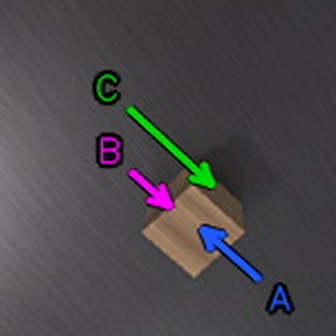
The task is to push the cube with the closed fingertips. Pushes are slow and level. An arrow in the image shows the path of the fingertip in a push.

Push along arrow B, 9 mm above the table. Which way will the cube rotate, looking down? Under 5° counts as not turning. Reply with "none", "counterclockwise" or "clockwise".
counterclockwise
